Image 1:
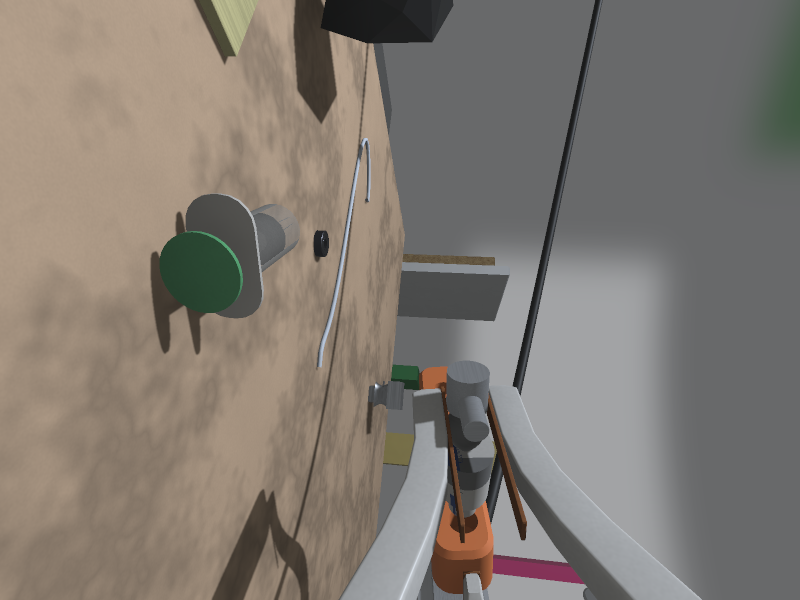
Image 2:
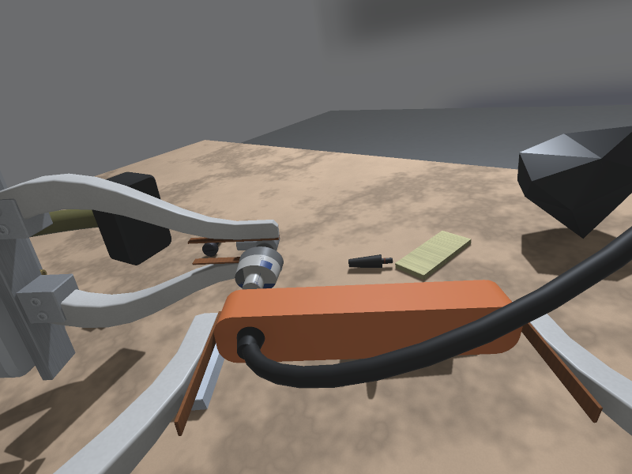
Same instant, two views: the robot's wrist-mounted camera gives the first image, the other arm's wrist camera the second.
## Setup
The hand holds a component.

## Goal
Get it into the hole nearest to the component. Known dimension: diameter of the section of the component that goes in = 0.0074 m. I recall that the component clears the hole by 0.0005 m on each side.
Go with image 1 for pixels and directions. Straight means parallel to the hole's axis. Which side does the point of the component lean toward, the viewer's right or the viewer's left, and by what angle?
The viewer's left, 2°
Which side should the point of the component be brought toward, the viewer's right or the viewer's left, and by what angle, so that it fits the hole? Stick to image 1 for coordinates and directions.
The viewer's right, 2°
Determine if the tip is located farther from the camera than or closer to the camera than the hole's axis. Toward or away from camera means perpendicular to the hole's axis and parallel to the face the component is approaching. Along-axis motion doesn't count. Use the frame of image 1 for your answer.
closer
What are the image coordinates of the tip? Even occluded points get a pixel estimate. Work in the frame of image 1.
(462, 506)
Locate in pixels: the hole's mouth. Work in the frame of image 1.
(463, 520)
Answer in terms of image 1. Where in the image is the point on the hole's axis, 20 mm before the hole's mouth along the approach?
(462, 468)
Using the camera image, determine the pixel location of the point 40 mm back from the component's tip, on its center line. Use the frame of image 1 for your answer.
(467, 379)
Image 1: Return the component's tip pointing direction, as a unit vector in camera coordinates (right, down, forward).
[0.02, 0.92, 0.39]
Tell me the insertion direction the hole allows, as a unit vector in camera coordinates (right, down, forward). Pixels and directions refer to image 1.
[0.06, 0.90, 0.42]
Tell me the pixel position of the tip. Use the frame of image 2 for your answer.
(251, 290)
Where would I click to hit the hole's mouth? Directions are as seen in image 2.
(258, 305)
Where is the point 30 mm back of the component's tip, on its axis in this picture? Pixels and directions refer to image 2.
(265, 250)
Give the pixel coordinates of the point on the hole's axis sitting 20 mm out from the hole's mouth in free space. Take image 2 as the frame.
(266, 275)
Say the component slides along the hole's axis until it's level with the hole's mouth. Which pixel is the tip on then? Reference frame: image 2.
(246, 308)
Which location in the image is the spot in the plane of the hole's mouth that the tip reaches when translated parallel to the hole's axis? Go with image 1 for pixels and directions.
(462, 533)
